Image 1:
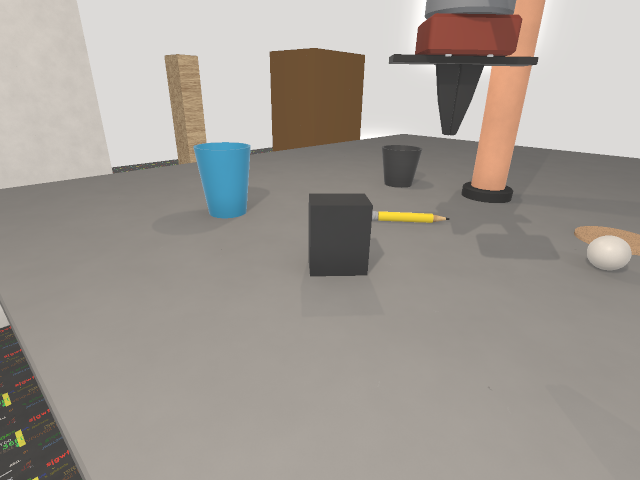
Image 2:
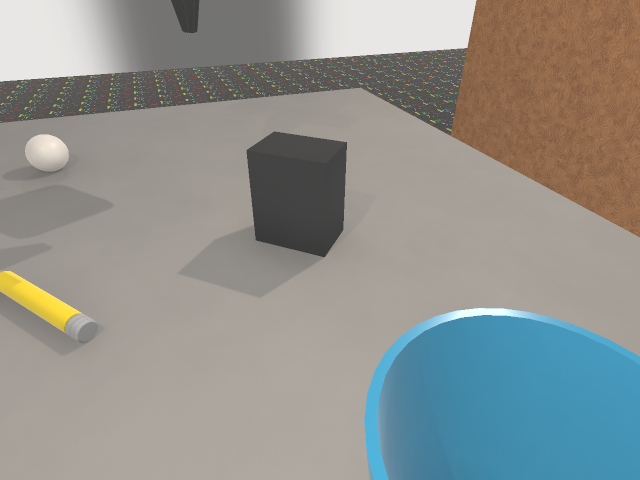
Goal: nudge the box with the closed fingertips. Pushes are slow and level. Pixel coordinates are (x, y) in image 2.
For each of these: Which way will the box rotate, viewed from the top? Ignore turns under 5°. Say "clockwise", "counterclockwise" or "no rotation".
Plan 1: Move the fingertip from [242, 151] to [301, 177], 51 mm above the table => clockwise
